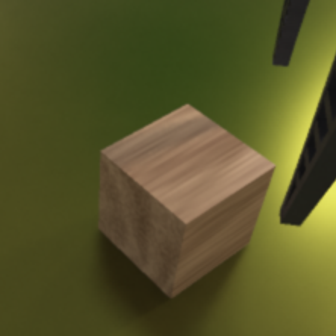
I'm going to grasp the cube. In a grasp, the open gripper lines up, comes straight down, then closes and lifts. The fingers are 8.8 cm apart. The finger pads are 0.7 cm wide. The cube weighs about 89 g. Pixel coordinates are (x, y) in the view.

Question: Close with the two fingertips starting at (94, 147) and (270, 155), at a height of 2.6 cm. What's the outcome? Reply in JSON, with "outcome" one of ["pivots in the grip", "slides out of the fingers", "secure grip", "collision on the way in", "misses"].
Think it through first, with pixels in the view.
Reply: Way in: clear.
The fingers overlap it by 2.7 cm from their tips.
They meet a corner or a slope.
That's too steep for friction to hold.
Answer: {"outcome": "slides out of the fingers"}
